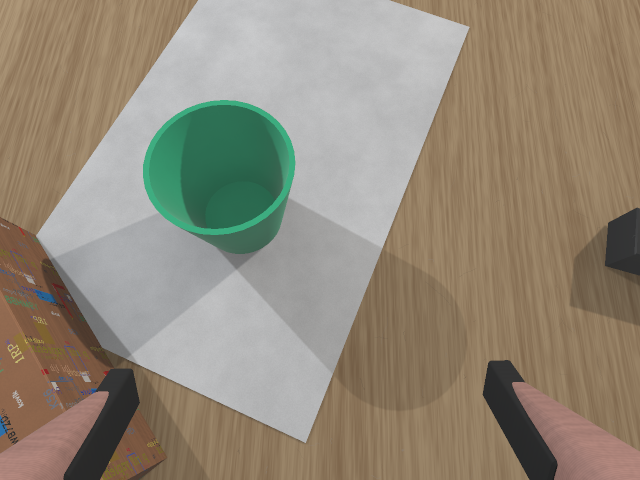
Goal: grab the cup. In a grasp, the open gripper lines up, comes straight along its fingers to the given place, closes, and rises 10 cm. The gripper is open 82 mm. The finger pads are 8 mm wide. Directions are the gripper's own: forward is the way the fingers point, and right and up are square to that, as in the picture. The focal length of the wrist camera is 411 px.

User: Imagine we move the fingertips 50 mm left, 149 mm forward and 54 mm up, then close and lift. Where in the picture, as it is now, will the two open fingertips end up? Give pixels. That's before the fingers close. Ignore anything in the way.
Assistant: (132, 105) and (291, 104)

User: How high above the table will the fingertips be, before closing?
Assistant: 112 mm

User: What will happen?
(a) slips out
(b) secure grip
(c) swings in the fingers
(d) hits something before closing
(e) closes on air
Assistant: e

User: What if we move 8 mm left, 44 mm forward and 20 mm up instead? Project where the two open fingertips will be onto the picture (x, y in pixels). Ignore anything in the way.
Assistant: (153, 238) and (412, 234)

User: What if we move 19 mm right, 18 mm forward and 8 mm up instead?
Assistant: (230, 314) and (533, 309)

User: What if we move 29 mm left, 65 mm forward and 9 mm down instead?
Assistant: (130, 289) and (341, 286)

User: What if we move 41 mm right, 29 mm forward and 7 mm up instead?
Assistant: (309, 295) and (582, 290)

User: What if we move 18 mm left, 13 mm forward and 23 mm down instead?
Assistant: (104, 419) and (391, 412)

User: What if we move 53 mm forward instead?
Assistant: (195, 281) and (425, 277)

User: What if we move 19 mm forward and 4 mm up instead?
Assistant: (161, 324) and (459, 318)

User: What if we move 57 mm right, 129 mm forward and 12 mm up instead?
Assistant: (340, 191) and (497, 189)
